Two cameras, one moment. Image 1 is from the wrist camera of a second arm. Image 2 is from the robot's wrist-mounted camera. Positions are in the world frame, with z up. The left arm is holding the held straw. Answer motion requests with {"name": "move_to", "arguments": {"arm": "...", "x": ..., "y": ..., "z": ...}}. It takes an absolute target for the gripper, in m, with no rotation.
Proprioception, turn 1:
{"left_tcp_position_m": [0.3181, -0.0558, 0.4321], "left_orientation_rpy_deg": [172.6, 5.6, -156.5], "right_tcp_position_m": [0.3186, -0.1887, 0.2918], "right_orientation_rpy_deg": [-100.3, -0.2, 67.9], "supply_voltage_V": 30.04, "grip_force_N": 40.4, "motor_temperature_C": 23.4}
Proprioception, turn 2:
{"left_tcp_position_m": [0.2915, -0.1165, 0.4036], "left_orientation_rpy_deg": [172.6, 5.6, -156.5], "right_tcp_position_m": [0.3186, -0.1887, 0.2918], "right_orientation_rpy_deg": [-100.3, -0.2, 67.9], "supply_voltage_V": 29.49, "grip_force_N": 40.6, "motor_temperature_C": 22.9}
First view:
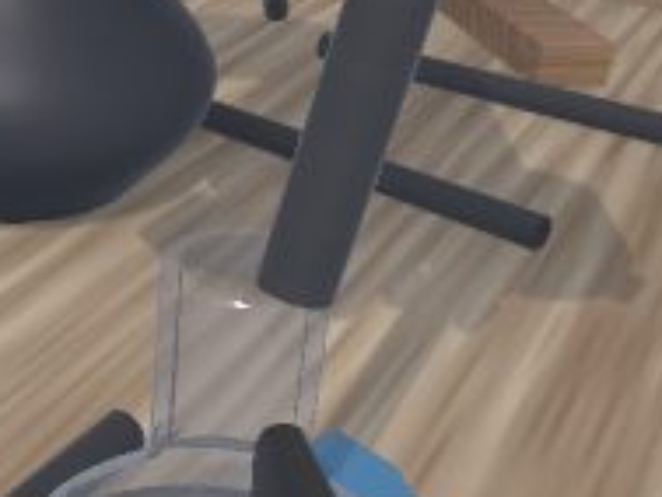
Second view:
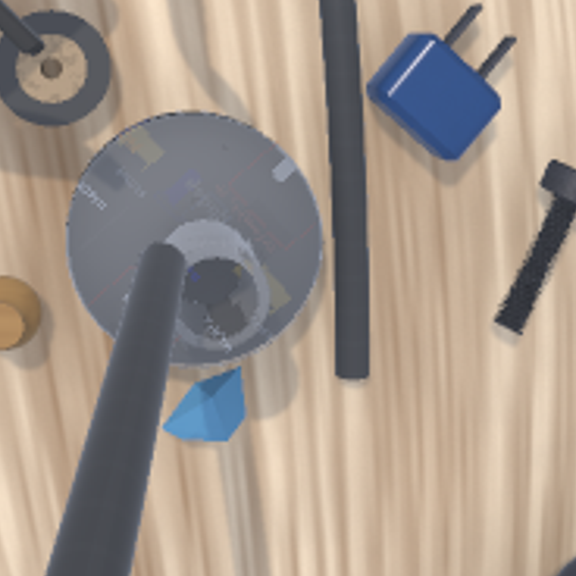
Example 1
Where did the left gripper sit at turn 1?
[0.3181, -0.0558, 0.4321]

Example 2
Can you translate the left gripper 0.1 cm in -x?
{"name": "move_to", "arguments": {"arm": "left", "x": 0.2905, "y": -0.1165, "z": 0.4036}}

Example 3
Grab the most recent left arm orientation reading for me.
[172.6, 5.6, -156.5]
